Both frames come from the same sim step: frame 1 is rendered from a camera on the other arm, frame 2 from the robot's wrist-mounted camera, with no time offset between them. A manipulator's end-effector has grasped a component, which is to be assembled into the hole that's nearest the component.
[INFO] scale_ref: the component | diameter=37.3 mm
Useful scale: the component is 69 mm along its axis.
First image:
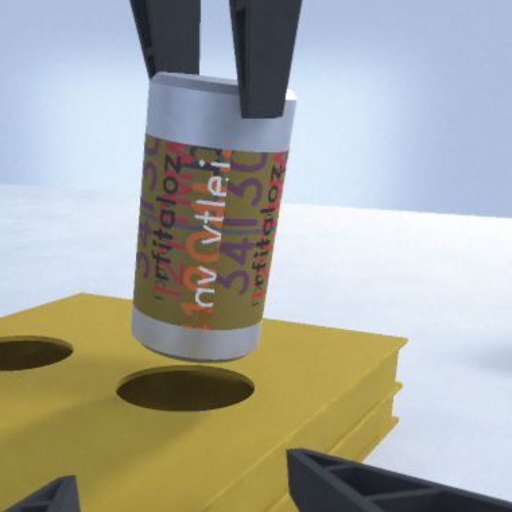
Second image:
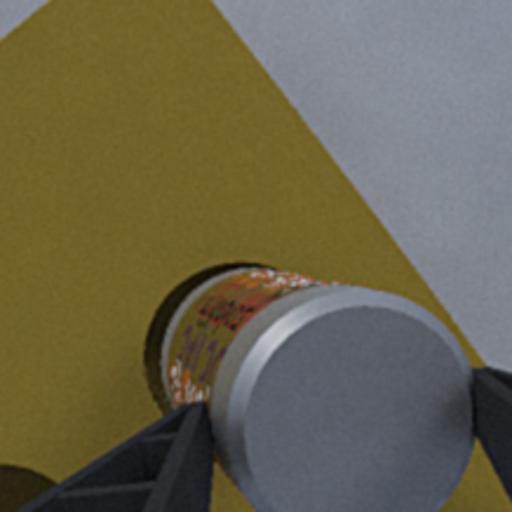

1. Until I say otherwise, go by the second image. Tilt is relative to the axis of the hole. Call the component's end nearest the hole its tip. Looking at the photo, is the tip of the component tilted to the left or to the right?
To the left.
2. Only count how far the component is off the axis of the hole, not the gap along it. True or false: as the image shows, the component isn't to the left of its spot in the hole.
True
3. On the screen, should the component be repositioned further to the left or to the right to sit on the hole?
It should be repositioned further to the left.
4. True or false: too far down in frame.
False
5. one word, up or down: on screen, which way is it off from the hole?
up
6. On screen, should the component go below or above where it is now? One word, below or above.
below
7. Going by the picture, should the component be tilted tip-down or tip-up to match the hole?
tip-up
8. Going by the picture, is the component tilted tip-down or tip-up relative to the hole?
tip-down
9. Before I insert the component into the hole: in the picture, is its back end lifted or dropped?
Lifted
